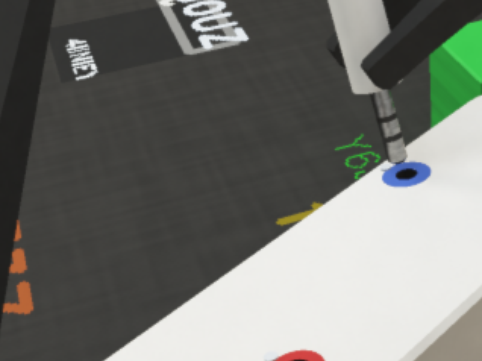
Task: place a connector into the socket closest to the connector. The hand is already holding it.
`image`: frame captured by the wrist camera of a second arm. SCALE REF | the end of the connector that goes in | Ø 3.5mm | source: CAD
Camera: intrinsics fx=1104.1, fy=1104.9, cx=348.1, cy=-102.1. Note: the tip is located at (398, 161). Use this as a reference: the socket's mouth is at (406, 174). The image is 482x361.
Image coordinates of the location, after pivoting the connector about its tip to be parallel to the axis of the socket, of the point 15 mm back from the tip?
(384, 81)

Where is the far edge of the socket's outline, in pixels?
(405, 169)

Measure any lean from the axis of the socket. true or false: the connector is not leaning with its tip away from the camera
true

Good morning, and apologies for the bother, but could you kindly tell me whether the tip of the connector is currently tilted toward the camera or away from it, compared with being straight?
Toward

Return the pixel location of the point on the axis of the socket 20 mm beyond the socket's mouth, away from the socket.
(387, 67)

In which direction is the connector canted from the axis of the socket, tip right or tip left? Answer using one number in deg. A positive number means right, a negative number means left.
5

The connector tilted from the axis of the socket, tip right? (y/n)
yes

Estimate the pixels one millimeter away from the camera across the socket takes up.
2.8

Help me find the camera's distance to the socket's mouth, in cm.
19.6 cm

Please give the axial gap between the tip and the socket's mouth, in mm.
2.5

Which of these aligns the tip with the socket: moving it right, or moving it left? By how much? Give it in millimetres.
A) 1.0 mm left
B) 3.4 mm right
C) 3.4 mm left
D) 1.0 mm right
D

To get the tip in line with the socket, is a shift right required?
yes

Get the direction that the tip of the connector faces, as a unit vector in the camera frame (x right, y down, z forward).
[0.26, 0.96, 0.10]

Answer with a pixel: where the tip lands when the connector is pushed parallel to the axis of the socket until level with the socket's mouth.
(400, 174)

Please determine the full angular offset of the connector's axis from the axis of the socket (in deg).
10
